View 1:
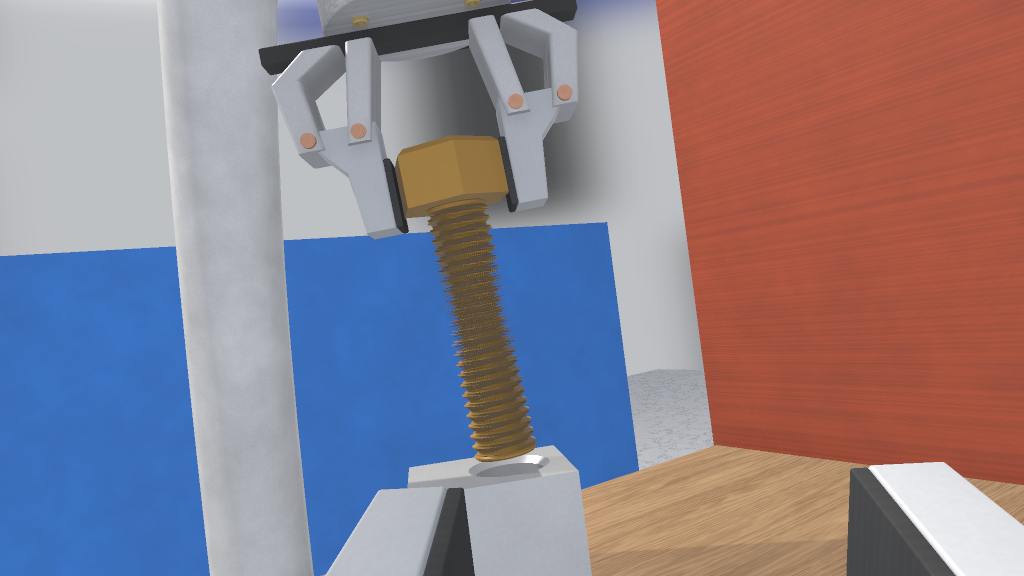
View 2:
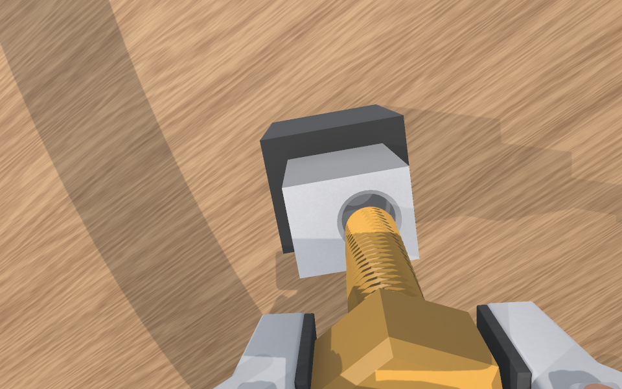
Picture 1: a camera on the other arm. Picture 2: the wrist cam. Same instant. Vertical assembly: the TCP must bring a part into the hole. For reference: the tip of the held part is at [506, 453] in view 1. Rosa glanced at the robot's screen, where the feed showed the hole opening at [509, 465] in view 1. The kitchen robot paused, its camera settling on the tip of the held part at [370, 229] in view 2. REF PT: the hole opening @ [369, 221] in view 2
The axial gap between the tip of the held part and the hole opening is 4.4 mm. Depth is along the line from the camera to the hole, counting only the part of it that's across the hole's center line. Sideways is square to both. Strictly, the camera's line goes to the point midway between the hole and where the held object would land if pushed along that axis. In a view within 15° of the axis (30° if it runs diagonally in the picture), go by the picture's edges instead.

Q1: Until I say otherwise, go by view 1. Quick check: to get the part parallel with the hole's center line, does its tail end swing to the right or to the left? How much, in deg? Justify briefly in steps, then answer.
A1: Tip at [506, 453]
50 mm back along its center line: [473, 294]
If it were straight, that would be at [486, 292]
The difference has a component of 12.4 px to the left
At about 3.23 px/mm, that's 12.4 / 3.23 = 3.8 mm
Its tail end leans asin(3.8 / 50) = 4° that way, so its tip points to the right
Answer: 4° right
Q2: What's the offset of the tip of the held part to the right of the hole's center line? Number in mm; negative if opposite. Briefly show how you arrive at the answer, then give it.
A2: Tip at [506, 453], hole at [509, 465]
Gap along the axis ≈ 4.4 mm
Pushed straight in, it lands at [507, 467]
Its miss has a component of 1.4 px to the left
Scale that way ≈ 3.23 px/mm
Offset = 1.4 / 3.23 = 0.4 mm
Answer: -0.4
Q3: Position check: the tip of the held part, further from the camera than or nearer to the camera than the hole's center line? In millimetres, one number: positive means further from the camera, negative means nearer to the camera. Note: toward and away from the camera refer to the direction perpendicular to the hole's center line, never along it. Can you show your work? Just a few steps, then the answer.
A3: View 1: tip at [506, 453], hole at [509, 465]
View 2: tip at [370, 229], hole at [369, 221]
Let g be the gap along the axis, d the offset away from view 1's camera, and s the offset to the right in view 1
s ≈ -0.4 mm
In view 1 it looks 3.8 mm out along the axis: 0.97 g + 0.23 d = 3.8
In view 2 it looks 3.1 mm out along the axis: 0.36 g - 0.87 d + 0.32 s = 3.1
Solving: g = 4.4 mm, d = -1.9 mm
Answer: -1.9
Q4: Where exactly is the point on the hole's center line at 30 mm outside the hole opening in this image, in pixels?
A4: [497, 369]
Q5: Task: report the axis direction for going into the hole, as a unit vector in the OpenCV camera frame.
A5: [0.12, 0.99, -0.02]
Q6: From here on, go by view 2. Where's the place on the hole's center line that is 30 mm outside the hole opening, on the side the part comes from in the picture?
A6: [383, 252]
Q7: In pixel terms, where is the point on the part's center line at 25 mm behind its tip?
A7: [375, 256]
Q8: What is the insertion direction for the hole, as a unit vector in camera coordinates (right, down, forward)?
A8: [-0.01, -0.27, 0.96]
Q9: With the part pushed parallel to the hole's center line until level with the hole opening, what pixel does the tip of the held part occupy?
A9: [368, 226]
